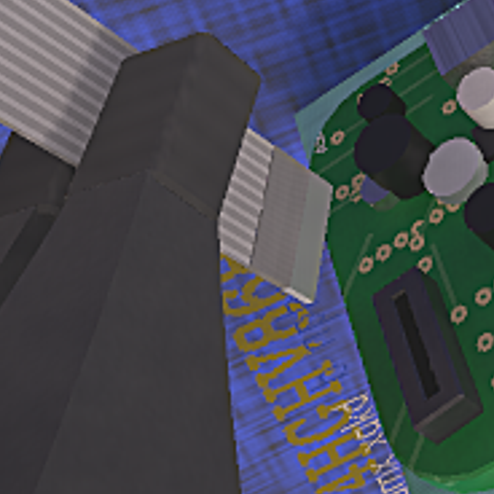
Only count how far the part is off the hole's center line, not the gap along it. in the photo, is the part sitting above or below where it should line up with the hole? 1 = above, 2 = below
1
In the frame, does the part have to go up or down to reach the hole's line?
It has to go down in the frame.
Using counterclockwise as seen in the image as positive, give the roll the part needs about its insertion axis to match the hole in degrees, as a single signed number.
26
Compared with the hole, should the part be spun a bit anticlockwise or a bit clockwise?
anticlockwise
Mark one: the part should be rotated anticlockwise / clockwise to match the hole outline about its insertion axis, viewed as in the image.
anticlockwise
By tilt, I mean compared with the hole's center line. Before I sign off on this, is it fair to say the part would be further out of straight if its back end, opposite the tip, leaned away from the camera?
Yes
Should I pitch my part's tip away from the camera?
Yes.
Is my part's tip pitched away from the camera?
No.
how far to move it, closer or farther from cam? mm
closer, 4.9 mm
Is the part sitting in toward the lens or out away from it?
out
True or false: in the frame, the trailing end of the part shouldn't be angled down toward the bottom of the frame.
True
